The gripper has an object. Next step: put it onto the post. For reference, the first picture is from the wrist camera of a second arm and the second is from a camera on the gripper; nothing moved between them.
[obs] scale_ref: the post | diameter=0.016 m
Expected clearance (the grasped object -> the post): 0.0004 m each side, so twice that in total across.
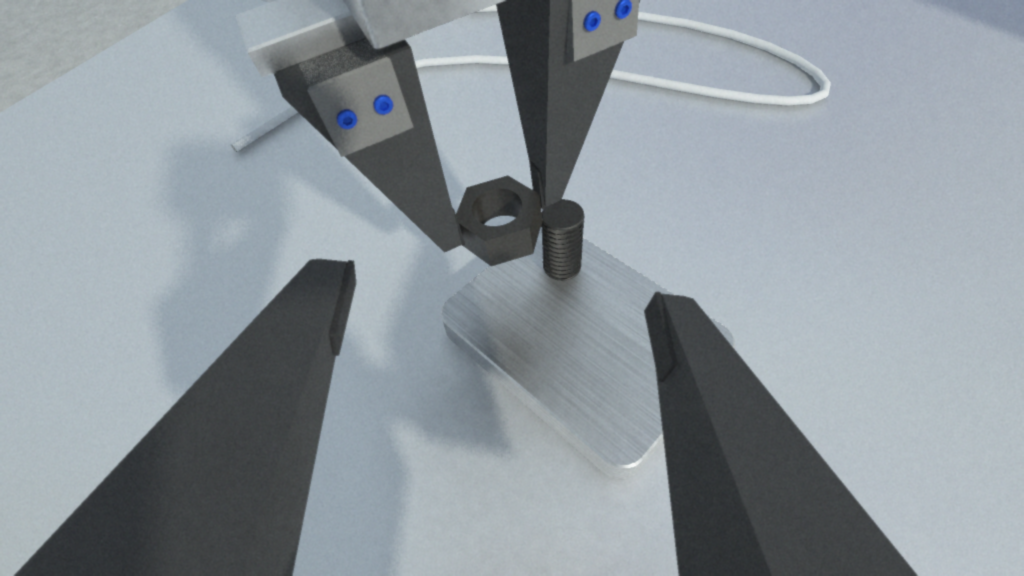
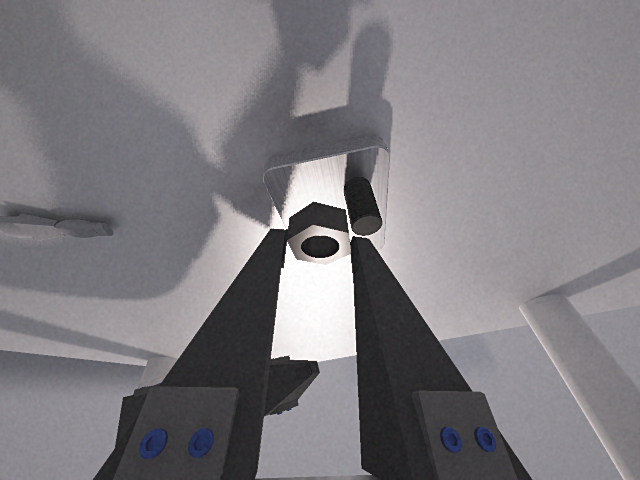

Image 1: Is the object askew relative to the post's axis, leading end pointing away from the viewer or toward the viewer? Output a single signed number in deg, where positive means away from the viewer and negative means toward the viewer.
2
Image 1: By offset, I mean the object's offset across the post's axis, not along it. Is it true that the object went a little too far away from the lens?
No
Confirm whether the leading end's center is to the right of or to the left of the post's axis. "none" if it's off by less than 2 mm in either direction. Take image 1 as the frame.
Left
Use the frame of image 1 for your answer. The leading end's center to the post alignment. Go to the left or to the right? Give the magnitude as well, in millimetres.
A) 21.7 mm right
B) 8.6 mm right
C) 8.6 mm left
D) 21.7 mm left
A
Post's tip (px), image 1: (562, 213)
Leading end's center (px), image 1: (502, 233)
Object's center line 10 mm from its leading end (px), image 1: (498, 214)
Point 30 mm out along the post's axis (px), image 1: (563, 144)
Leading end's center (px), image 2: (320, 224)
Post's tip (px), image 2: (367, 226)
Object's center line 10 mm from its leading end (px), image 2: (320, 240)
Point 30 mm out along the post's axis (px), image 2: (381, 281)
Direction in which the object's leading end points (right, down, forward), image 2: [0.00, -0.79, 0.62]
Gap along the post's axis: 1.0 mm
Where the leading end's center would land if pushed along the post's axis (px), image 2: (320, 222)
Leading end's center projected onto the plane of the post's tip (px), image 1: (502, 235)
